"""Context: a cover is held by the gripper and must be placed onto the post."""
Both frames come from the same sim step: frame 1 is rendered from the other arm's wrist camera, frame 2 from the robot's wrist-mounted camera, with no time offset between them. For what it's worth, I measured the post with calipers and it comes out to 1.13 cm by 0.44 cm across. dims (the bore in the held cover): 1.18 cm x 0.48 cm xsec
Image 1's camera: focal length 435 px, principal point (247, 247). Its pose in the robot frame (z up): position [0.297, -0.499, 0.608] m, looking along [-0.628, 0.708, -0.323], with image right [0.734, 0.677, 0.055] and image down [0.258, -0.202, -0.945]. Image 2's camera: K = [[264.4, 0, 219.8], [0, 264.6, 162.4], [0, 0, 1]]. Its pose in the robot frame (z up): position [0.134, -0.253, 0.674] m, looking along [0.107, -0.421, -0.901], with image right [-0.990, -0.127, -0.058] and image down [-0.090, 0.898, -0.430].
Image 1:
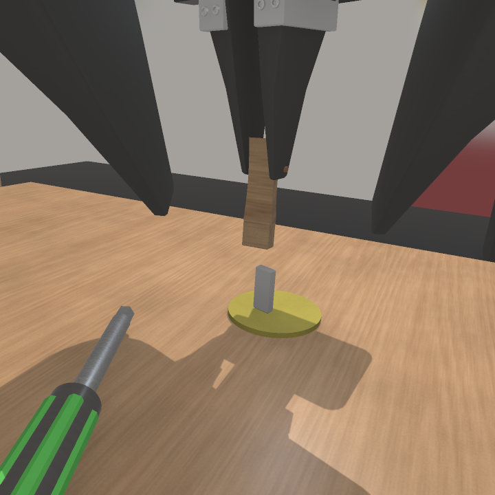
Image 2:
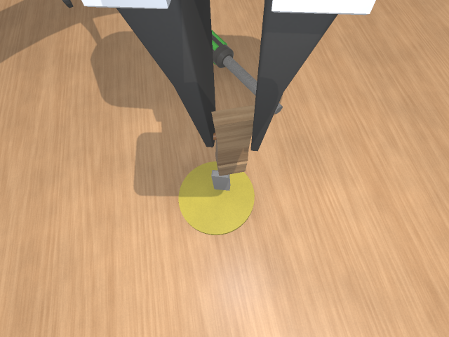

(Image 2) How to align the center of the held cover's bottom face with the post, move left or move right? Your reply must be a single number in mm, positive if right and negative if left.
-7.0
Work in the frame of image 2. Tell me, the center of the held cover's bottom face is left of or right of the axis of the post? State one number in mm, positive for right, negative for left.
7.0
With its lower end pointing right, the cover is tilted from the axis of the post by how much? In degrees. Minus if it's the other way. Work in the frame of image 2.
-2
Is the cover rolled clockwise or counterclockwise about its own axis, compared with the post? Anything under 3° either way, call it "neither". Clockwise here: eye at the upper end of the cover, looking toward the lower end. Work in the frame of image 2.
counterclockwise
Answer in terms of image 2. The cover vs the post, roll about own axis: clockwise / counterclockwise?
counterclockwise
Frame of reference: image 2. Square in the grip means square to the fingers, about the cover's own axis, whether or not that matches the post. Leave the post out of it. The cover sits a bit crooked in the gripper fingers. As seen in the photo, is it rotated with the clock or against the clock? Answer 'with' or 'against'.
against
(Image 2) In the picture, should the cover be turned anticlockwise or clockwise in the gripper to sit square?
clockwise
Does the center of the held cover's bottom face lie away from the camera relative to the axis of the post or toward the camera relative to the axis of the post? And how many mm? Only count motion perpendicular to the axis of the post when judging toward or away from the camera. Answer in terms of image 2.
toward, 1.4 mm
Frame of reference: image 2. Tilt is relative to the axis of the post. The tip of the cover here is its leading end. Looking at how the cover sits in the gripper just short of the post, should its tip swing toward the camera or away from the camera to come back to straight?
Its tip should swing 5° toward the camera.
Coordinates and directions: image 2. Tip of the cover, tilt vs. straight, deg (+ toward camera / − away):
-5°
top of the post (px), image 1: (265, 267)
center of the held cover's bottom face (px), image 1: (257, 246)
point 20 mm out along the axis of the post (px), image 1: (268, 233)
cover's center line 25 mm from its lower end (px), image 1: (261, 202)
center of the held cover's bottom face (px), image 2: (230, 166)
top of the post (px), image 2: (220, 173)
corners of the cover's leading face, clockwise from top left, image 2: (216, 162), (242, 157), (245, 171), (219, 176)
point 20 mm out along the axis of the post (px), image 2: (218, 159)
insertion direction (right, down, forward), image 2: [0.06, 0.43, 0.90]
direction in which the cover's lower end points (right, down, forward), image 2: [0.02, 0.35, 0.94]
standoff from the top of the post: 10.9 mm
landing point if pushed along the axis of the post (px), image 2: (231, 174)
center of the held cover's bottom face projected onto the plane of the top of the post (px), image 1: (256, 263)
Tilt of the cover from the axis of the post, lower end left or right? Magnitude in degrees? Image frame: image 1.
left, 1°
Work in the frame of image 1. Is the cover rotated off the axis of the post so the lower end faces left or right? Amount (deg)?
left, 1°
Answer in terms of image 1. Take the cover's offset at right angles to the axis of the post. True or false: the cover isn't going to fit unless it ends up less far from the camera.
True
